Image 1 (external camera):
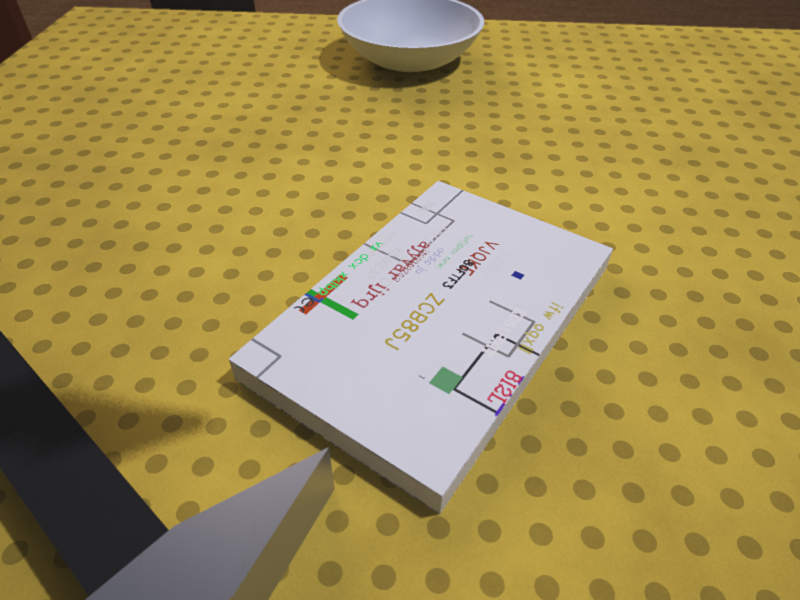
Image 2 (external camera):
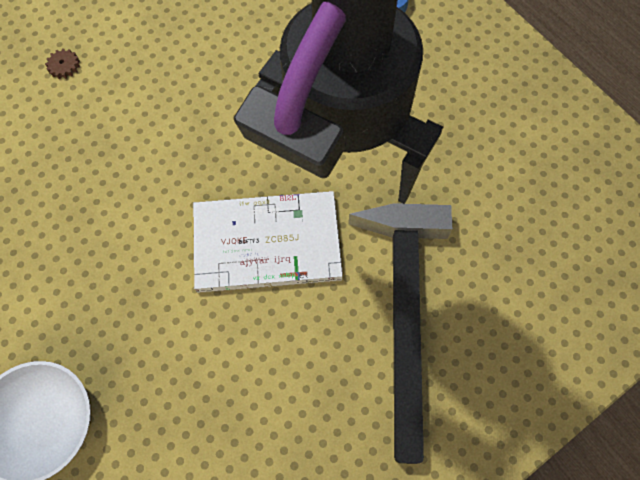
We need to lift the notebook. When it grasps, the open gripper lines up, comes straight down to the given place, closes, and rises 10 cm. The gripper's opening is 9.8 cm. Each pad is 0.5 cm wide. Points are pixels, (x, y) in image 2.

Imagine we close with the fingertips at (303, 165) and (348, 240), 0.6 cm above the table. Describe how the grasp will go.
It slips out as the fingers close.
